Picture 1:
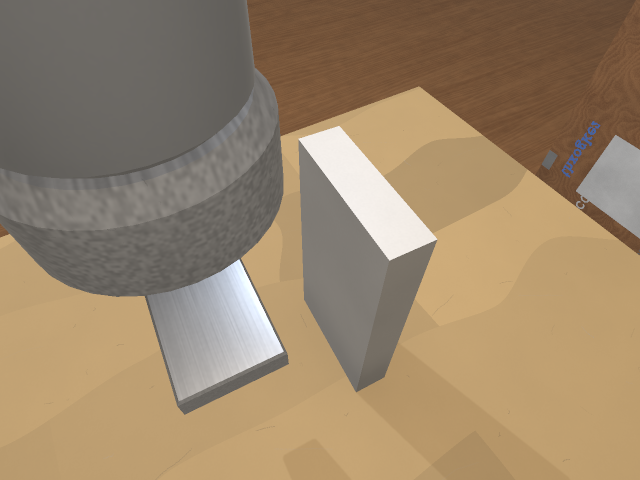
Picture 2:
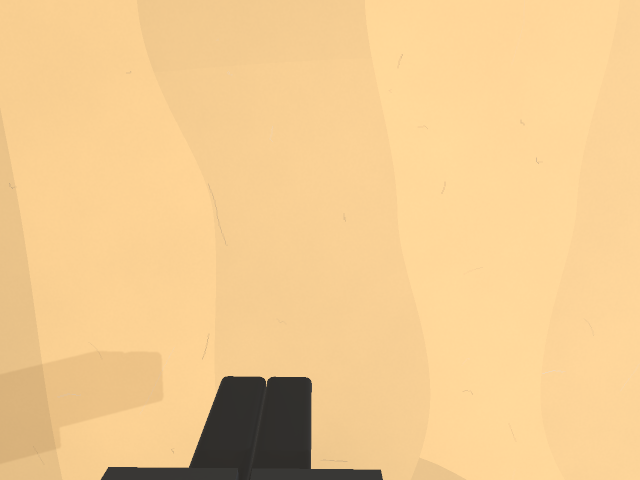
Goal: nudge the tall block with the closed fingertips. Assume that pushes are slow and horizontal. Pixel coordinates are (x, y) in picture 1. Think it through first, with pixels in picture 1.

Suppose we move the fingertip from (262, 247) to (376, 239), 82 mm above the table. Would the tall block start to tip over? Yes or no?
Center of mass: (348, 279)
The push is 82 mm up, and the edge of the base is 9 mm past the center of mass.
Tipping takes table friction over about 0.1, and most tables have more.
Answer: Yes
